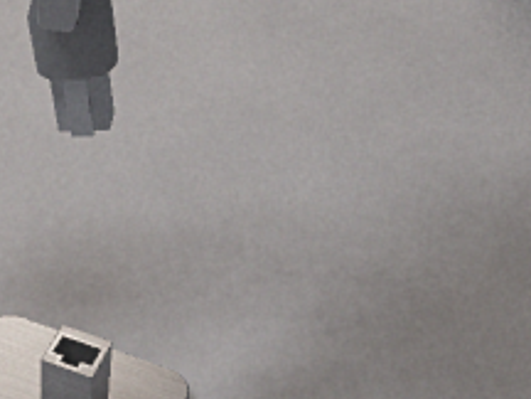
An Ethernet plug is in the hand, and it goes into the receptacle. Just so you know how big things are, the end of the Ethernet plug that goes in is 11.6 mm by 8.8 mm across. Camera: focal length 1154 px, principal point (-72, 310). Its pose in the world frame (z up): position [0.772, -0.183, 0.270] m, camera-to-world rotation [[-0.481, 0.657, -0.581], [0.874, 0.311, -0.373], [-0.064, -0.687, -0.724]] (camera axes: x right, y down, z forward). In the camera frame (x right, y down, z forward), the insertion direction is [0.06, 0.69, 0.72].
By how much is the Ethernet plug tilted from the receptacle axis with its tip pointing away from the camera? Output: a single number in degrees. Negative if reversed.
-3.4

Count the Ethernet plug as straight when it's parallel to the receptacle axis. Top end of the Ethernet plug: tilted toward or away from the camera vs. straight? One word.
away

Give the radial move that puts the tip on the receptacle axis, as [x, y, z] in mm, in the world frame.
[-0.1, 0.0, 0.0]

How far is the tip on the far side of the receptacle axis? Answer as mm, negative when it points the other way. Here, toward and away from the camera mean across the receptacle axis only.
-0.1

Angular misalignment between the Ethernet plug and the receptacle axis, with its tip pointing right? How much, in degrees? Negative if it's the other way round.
9.4

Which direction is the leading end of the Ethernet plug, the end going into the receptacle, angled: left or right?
right

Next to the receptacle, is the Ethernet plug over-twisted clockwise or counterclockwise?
counterclockwise

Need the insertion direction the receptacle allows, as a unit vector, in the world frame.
[0.00, 0.00, -1.00]

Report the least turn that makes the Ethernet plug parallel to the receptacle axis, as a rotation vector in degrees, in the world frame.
[-10, 0, 0]
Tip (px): (86, 122)
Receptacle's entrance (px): (76, 350)
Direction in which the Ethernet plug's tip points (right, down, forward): [0.22, 0.73, 0.65]
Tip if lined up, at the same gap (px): (86, 122)
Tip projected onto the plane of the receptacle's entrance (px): (76, 350)
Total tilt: 10.0°
